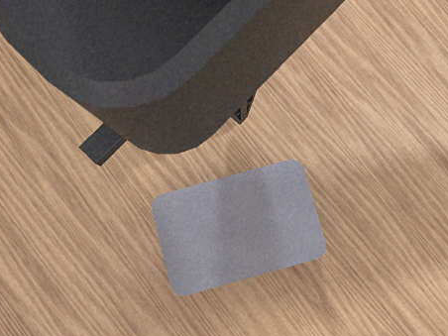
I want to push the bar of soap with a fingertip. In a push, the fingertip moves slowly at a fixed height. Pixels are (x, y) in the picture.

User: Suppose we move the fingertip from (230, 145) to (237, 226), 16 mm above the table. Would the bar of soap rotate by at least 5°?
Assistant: No.
